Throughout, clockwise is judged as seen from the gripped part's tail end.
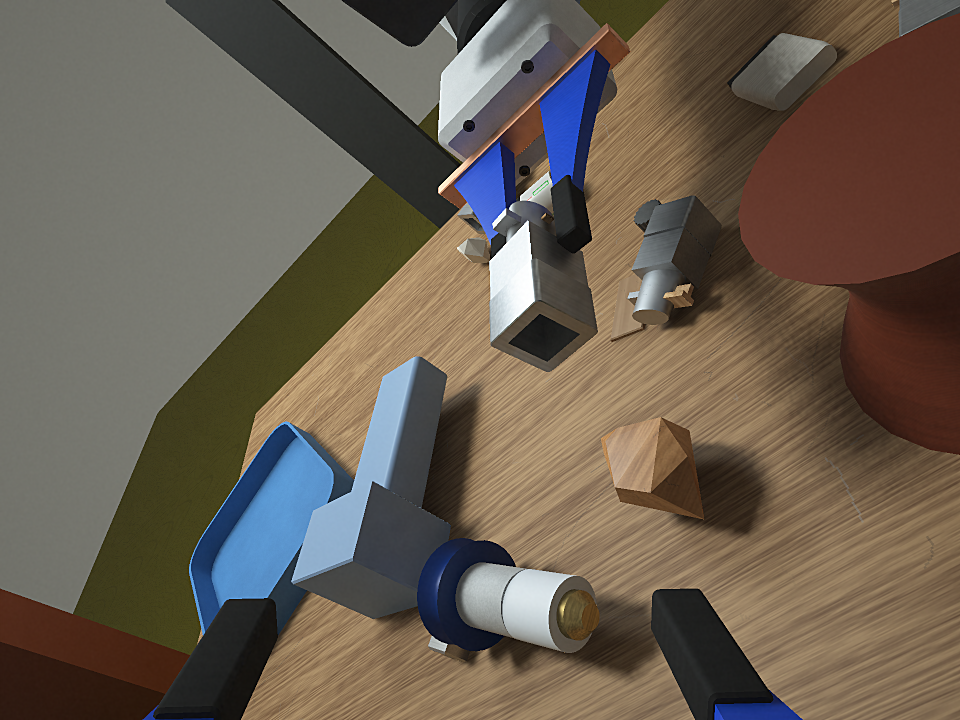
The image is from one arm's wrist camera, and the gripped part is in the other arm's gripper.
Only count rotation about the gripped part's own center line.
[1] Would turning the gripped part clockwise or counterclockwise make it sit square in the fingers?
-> counterclockwise
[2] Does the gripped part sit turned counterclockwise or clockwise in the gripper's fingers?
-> clockwise
